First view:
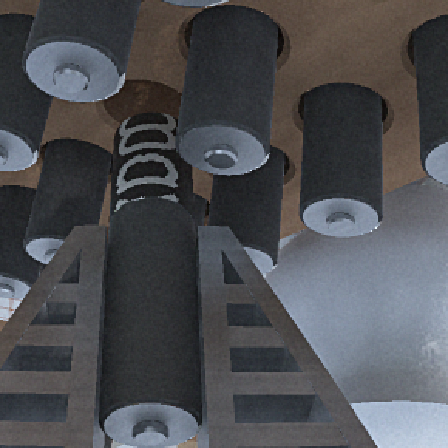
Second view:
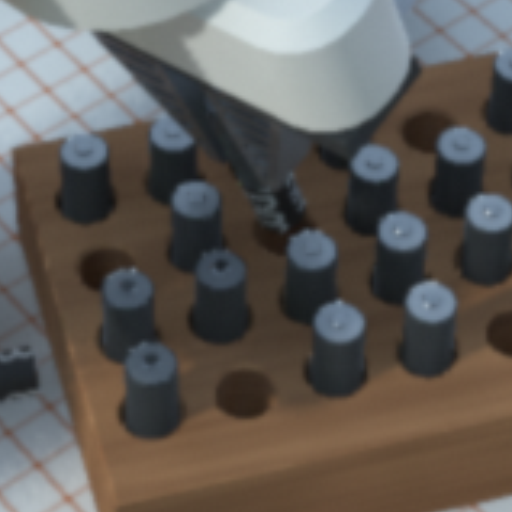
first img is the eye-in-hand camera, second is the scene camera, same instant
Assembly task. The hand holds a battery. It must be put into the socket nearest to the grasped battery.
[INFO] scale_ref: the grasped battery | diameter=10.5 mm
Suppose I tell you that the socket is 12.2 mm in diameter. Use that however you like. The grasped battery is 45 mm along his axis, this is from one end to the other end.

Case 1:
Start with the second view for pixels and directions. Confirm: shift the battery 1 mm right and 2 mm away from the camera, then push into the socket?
No. That move goes the wrong way. Tilt the battery's tail end 15.3° right and 7.6° away from the camera, pivoting on its tip. Shift the battery 1 mm right and 2 mm towards the camera. Then slide it straight in.
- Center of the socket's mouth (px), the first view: [145, 111]
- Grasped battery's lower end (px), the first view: [152, 140]
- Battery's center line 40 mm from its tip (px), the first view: [150, 393]
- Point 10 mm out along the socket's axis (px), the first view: [134, 170]
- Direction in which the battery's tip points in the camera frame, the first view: [0.00, -0.80, 0.60]
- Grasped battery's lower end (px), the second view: [282, 211]
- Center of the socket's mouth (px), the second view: [284, 230]
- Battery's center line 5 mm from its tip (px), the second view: [276, 199]
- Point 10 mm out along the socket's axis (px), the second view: [285, 200]
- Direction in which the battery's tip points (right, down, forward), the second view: [0.23, 0.59, 0.78]
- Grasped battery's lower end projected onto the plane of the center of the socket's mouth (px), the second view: [282, 224]
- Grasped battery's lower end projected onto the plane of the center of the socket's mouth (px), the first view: [156, 116]
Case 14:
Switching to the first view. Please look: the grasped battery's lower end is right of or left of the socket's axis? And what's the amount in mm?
Right, 2 mm
